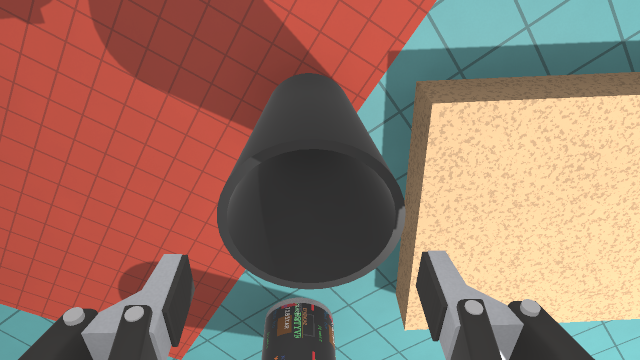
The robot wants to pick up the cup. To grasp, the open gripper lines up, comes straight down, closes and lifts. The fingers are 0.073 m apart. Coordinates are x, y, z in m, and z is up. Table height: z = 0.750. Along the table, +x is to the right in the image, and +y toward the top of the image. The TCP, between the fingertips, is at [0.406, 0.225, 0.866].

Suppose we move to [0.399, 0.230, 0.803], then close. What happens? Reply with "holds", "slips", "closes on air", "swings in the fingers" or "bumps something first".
bumps something first

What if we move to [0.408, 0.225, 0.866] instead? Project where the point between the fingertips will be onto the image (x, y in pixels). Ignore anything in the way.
[312, 270]

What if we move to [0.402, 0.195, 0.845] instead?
[297, 285]

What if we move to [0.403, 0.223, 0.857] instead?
[298, 252]

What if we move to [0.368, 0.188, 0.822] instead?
[225, 261]
